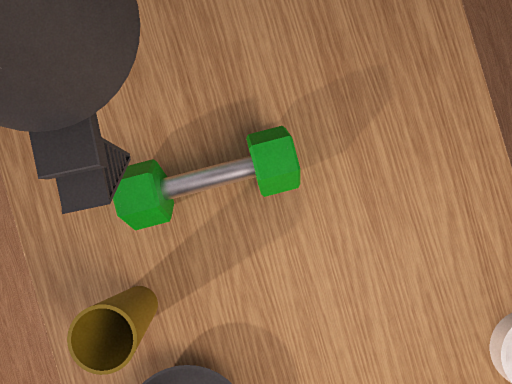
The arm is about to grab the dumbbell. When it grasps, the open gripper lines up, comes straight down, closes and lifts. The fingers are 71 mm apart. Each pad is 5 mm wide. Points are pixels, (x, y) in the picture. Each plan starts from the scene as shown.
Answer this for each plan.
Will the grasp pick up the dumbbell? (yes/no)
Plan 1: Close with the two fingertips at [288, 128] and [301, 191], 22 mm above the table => no
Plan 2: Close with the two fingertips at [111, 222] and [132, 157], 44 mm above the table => no
